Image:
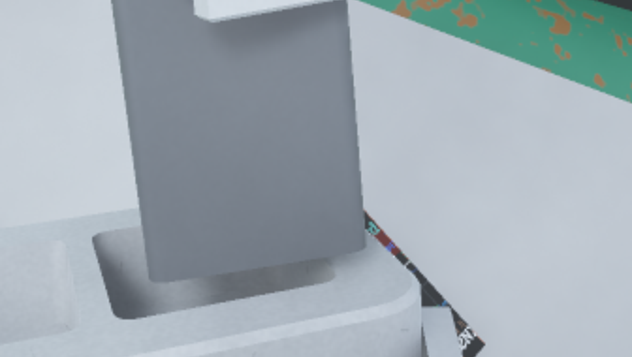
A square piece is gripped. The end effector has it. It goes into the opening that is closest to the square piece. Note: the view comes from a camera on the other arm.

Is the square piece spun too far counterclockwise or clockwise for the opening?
Clockwise
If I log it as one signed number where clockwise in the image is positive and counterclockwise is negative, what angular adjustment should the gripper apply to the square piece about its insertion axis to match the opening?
-9°
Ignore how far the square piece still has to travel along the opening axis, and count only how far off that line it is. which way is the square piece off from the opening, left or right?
right
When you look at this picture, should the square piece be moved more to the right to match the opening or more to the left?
left
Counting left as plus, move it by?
5.8 mm
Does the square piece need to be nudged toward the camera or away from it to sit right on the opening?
Toward it
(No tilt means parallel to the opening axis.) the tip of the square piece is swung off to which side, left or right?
right
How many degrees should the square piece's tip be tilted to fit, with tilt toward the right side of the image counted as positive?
-3°
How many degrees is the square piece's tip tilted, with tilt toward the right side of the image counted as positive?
3°
